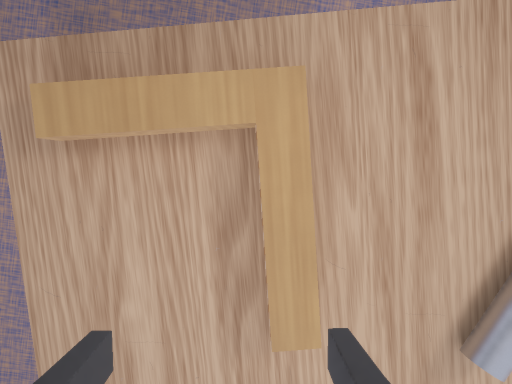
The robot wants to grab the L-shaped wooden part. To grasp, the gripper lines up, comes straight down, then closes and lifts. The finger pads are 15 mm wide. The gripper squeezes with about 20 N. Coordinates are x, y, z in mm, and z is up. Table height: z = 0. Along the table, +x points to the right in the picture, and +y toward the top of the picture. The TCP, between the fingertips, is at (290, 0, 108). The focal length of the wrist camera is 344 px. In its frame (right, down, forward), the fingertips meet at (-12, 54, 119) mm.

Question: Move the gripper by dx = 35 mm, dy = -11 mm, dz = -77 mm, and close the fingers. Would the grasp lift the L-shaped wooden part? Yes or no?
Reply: No

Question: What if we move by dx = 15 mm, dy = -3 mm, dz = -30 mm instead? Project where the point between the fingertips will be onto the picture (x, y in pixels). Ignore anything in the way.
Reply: (260, 319)

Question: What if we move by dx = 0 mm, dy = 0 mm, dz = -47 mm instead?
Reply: (228, 297)
